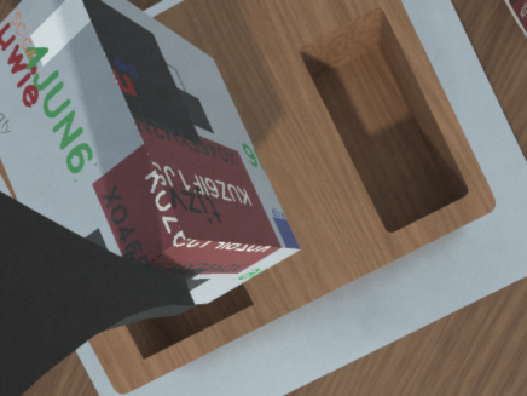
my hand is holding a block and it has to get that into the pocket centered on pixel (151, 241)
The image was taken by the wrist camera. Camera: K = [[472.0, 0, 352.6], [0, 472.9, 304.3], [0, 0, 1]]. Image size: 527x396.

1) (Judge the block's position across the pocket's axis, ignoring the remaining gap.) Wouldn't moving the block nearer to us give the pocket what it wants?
No
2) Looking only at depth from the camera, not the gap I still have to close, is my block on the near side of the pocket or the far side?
It's on the near side.
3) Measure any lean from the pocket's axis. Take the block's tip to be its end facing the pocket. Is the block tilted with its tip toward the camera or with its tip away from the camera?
It's tilted 18° with its tip toward the camera.
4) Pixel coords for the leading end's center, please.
(210, 183)
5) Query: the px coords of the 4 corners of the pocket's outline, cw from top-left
(48, 177), (159, 119), (253, 304), (143, 359)
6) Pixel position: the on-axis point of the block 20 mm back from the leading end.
(150, 167)
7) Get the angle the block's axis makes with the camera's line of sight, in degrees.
38
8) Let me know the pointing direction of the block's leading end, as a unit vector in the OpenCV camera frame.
[0.34, -0.07, 0.94]
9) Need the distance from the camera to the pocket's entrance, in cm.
15.0 cm
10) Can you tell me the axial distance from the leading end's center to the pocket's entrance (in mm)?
17.9
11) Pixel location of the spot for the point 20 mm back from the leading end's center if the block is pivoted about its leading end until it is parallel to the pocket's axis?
(179, 165)
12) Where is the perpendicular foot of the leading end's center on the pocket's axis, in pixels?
(119, 236)
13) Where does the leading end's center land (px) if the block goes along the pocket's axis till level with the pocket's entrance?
(230, 195)
